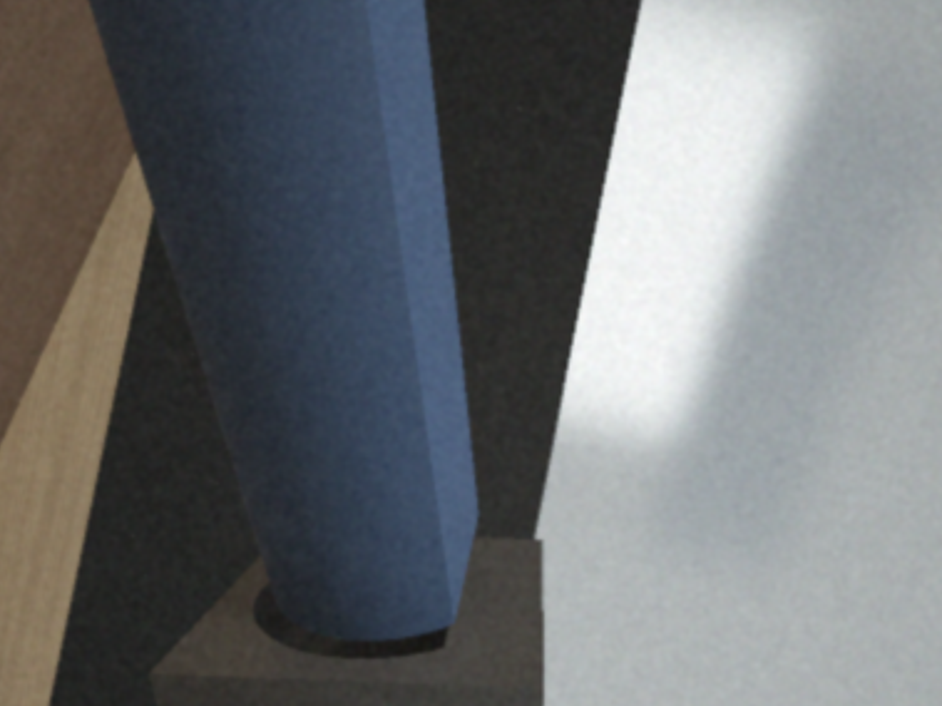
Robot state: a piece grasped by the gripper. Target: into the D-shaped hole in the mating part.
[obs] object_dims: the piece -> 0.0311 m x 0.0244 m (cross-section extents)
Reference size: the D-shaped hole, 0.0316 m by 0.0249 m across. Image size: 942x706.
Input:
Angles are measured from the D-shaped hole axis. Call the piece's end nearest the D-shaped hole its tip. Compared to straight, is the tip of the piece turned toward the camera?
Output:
No
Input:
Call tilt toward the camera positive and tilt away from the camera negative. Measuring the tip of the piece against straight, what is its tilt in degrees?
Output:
-7°
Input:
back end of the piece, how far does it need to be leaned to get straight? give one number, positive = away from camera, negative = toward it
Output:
+7°
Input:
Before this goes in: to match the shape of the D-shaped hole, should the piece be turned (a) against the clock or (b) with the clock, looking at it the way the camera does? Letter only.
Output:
a
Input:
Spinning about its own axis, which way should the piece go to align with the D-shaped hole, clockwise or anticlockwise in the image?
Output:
It should go anticlockwise.
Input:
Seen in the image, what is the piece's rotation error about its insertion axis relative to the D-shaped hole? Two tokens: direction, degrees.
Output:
clockwise 2
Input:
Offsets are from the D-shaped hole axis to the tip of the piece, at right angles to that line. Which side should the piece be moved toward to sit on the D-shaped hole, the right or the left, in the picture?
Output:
left
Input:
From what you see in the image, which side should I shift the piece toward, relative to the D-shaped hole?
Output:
The left
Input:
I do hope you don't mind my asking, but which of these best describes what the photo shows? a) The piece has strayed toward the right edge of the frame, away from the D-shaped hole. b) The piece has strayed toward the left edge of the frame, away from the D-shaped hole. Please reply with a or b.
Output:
a
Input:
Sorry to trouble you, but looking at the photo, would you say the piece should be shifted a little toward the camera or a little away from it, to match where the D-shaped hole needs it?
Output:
toward
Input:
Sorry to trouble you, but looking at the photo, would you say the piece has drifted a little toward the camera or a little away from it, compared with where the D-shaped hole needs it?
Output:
away
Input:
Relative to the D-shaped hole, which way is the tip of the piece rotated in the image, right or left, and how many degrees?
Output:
Right, 6 degrees
